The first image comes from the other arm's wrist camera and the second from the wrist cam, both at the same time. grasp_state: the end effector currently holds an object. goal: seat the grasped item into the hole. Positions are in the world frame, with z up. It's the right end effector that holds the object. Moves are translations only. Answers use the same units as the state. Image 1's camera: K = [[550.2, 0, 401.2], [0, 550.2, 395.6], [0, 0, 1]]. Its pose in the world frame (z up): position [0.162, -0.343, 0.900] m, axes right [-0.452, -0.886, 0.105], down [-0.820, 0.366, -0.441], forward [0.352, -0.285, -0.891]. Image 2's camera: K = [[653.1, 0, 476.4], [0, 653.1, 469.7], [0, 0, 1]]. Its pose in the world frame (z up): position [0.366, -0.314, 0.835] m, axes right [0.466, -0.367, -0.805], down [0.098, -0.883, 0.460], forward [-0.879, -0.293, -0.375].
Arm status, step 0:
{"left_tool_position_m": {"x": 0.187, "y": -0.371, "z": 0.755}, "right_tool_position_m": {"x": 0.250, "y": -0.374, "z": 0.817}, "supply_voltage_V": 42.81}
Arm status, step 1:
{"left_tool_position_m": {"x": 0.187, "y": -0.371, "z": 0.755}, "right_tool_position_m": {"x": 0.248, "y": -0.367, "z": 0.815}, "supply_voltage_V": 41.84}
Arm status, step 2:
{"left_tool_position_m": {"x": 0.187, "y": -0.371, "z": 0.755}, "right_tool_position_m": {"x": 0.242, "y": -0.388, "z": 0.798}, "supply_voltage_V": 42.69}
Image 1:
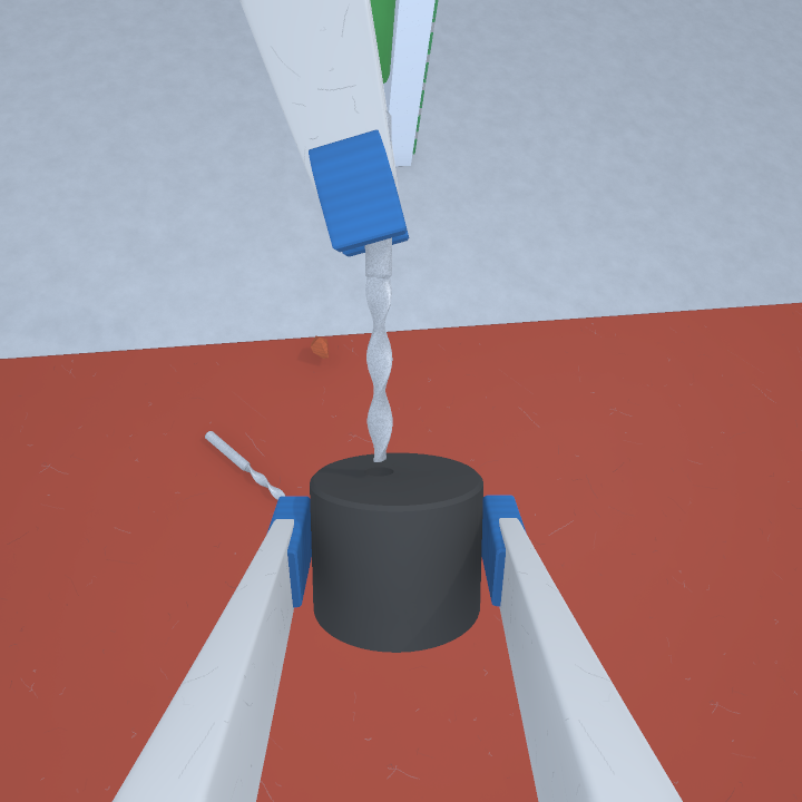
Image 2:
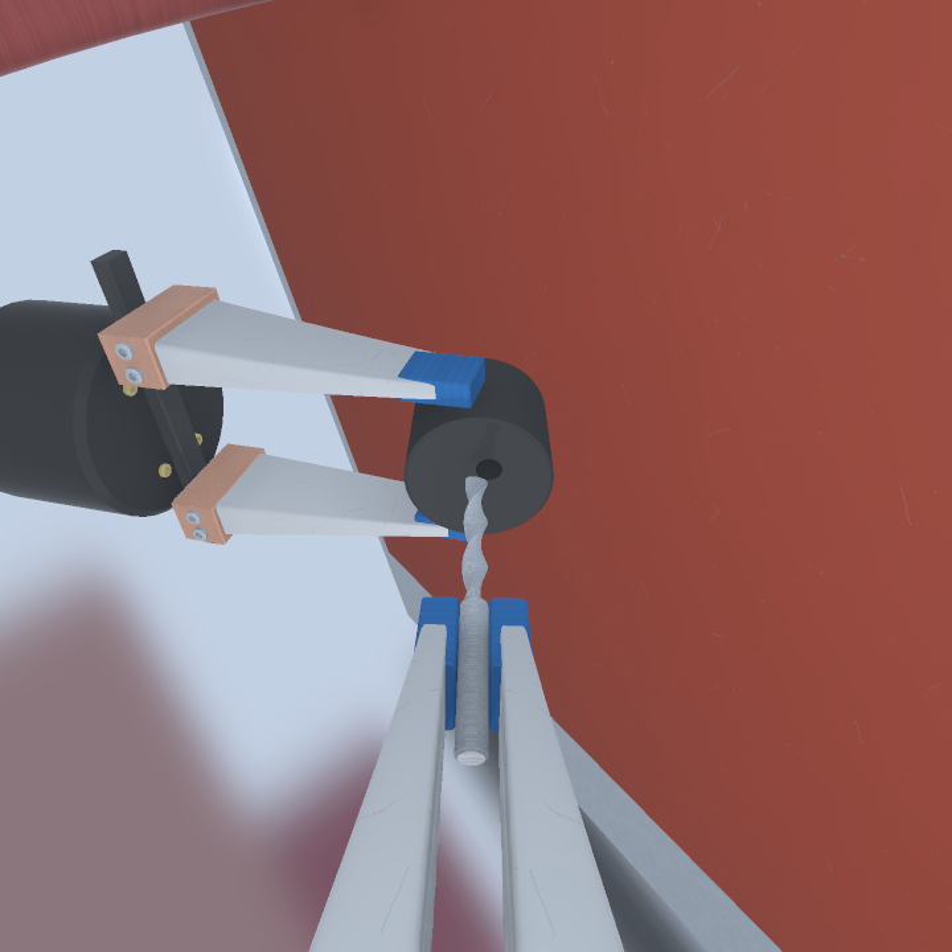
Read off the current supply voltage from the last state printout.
42.69 V

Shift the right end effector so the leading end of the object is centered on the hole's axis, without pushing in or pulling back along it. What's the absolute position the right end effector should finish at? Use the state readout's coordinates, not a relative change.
{"x": 0.244, "y": -0.389, "z": 0.795}

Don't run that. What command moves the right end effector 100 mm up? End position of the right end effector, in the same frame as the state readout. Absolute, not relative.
{"x": 0.242, "y": -0.388, "z": 0.898}

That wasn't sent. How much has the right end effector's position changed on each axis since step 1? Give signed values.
{"x": -0.006, "y": -0.021, "z": -0.017}
